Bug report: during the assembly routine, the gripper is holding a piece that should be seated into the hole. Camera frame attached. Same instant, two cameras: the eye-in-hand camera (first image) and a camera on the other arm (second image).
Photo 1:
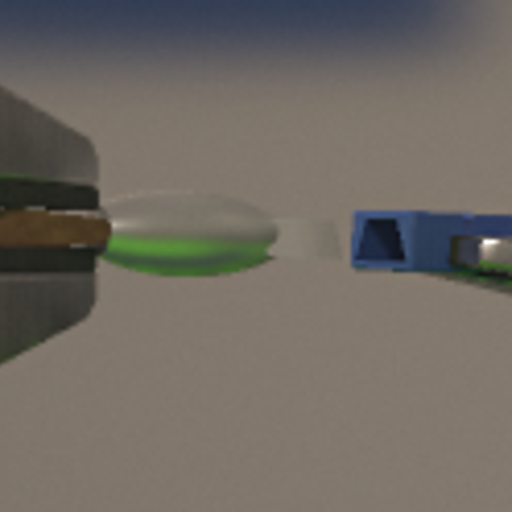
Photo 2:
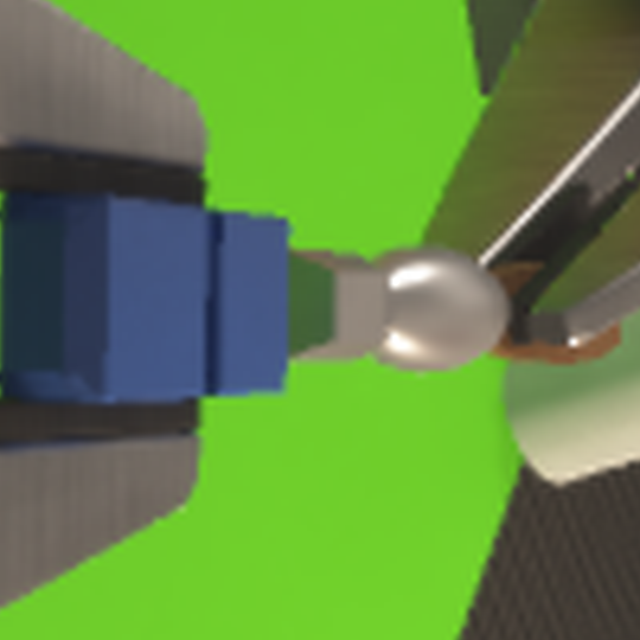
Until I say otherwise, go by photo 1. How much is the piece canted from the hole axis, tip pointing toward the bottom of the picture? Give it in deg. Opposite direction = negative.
1
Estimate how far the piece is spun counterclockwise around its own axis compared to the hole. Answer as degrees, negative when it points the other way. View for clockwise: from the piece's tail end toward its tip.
0
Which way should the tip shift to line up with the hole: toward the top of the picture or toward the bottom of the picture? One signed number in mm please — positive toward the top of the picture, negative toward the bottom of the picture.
0.0
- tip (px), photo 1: (321, 239)
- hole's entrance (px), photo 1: (380, 240)
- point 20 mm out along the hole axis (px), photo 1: (256, 237)
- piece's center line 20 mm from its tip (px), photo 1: (184, 234)
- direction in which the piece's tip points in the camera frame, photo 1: [0.70, 0.00, 0.71]
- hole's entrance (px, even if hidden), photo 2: (242, 304)
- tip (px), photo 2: (311, 305)
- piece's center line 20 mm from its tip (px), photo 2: (427, 309)
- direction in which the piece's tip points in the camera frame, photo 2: [-0.27, 0.04, -0.96]
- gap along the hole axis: 10.1 mm
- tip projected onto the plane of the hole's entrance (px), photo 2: (242, 302)
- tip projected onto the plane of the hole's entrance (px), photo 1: (381, 240)
